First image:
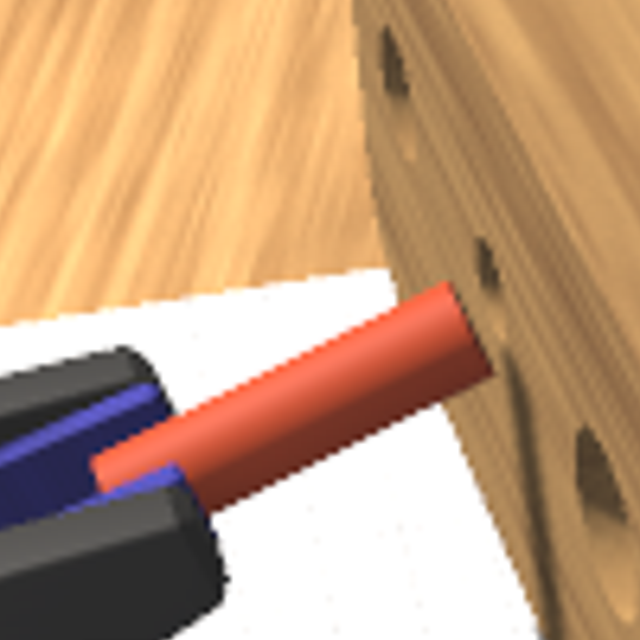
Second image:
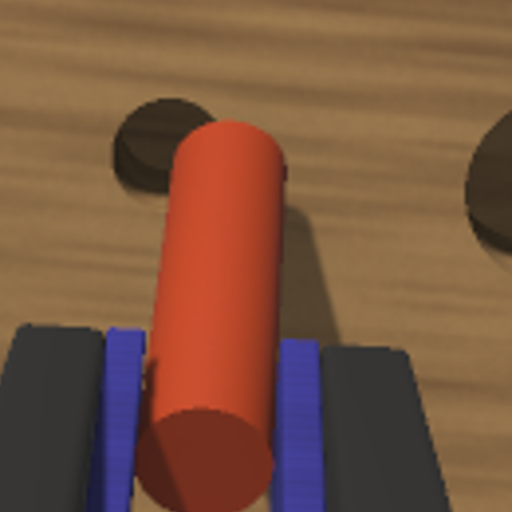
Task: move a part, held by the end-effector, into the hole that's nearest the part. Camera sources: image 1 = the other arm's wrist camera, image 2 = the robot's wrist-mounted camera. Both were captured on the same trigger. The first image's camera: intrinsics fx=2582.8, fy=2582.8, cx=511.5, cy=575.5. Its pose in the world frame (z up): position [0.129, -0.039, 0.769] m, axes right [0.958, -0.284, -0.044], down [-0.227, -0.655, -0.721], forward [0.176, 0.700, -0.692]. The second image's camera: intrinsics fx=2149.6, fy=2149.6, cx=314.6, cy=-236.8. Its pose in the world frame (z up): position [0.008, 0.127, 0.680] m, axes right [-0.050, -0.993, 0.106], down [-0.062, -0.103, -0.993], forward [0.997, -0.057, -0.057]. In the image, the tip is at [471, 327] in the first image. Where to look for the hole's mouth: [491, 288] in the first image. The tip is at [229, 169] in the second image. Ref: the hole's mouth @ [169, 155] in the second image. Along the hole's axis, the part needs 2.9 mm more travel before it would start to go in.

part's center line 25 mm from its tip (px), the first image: [196, 464]
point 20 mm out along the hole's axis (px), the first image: [253, 339]
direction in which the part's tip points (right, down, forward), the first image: [0.90, -0.44, -0.08]
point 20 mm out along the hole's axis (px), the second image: [164, 228]
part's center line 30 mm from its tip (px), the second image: [205, 441]
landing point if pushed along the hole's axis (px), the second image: [229, 159]
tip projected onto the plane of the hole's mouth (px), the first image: [507, 320]

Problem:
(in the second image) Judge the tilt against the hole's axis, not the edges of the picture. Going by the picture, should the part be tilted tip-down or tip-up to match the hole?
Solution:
tip-down

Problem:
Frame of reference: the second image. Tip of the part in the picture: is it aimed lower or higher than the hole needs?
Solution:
higher

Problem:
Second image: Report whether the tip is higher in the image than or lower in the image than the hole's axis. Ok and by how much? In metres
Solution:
lower, 0.0004 m

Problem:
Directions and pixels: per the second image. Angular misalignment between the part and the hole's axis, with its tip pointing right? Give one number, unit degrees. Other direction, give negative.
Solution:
4

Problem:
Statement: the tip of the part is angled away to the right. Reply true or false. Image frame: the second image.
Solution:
true

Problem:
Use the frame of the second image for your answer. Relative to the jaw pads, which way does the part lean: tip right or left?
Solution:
right

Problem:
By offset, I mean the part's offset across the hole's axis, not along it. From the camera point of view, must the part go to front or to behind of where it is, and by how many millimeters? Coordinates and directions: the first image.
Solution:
To behind, 3.6 mm

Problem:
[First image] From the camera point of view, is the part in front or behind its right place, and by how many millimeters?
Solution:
In front, 3.6 mm
